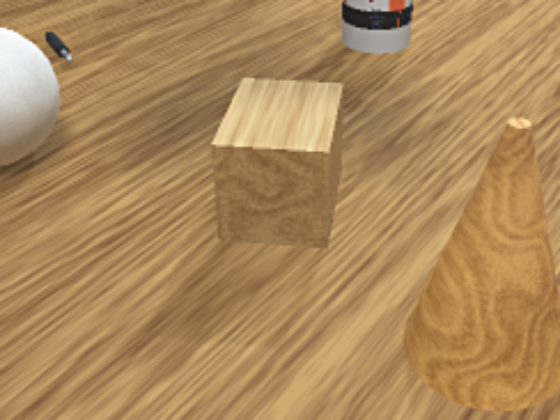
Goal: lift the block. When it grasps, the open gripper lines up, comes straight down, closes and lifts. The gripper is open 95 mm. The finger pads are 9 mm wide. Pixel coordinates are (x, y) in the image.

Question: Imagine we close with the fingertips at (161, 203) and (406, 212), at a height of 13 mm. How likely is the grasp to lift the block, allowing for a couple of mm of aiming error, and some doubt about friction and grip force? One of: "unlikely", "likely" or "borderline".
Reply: likely
